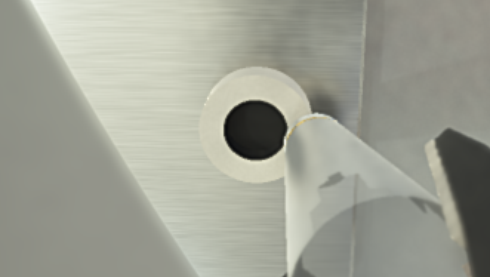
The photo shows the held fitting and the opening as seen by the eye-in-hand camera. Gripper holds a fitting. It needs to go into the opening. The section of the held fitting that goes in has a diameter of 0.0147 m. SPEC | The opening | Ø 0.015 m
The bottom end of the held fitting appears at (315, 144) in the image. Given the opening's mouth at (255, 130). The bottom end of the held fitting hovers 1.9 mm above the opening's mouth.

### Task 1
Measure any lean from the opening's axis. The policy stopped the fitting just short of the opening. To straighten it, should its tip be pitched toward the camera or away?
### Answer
Its tip should be pitched toward the camera.

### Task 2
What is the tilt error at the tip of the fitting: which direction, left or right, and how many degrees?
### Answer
Left, 5°

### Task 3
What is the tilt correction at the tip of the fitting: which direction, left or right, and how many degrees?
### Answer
Right, 5°

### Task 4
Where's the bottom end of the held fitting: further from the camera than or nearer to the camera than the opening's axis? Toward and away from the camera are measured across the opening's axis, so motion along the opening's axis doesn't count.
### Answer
Further

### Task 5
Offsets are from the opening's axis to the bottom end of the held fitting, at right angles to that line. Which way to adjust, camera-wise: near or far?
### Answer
Near.
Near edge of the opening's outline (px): (256, 99)
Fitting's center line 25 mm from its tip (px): (331, 175)
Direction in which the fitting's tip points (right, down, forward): [-0.17, -0.24, 0.95]
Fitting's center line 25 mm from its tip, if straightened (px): (318, 190)
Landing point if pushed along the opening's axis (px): (315, 141)
